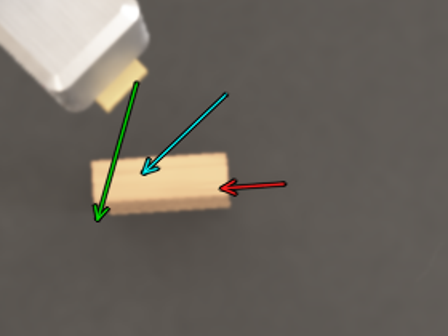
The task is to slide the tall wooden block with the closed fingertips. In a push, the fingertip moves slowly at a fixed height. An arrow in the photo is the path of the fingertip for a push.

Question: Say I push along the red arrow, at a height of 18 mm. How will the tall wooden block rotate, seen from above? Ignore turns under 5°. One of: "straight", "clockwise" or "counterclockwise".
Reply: straight

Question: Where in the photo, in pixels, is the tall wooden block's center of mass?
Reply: [165, 185]

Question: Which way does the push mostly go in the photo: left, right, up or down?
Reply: left

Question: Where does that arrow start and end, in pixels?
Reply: From [284, 184] to [222, 188]
